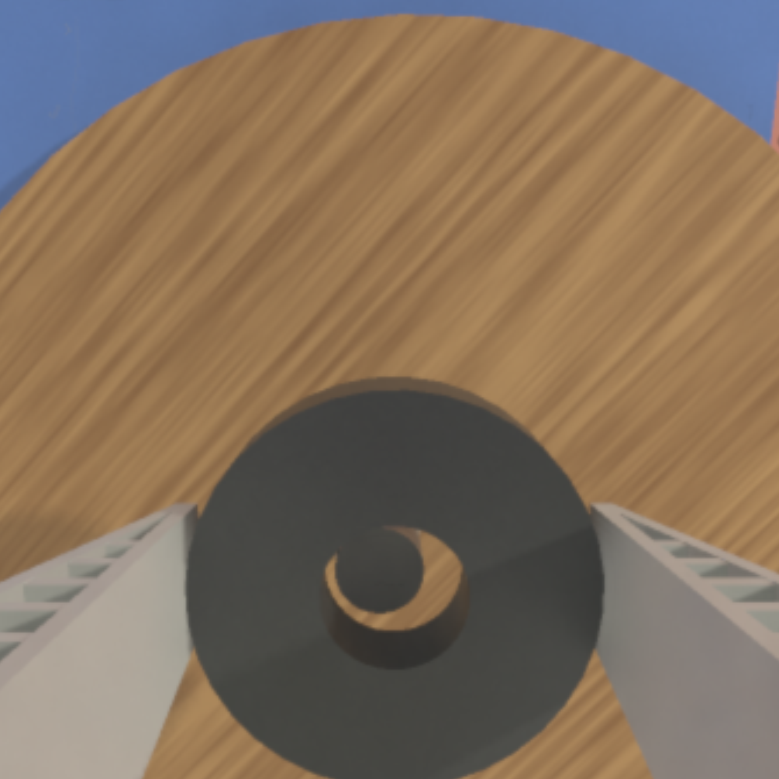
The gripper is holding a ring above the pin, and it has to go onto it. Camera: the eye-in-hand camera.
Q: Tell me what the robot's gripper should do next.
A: It's lined up and straight, so guide it straight on.
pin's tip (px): (379, 571)
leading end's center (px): (393, 566)
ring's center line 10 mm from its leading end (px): (394, 588)
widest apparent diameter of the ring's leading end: 378 px
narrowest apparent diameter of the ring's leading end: 361 px
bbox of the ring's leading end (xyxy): [204, 377, 581, 738]
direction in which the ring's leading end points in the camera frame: [0.00, -0.25, 0.97]
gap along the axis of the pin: 2.6 mm
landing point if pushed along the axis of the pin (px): (393, 561)
